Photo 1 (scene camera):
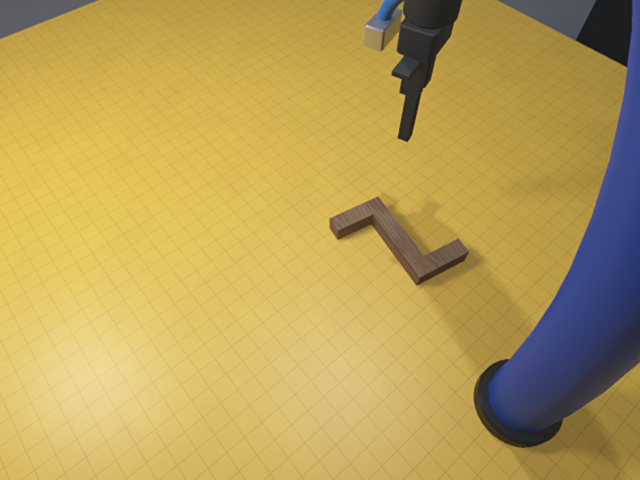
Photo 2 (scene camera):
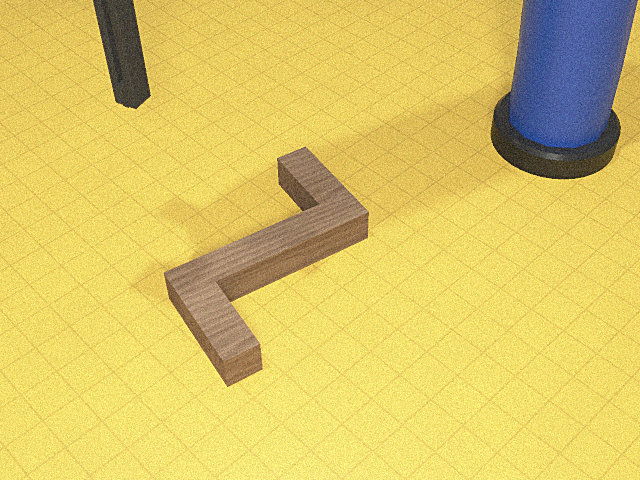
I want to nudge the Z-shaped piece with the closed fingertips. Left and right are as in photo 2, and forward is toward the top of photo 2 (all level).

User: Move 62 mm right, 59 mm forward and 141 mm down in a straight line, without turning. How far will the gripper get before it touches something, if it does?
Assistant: About 159 mm
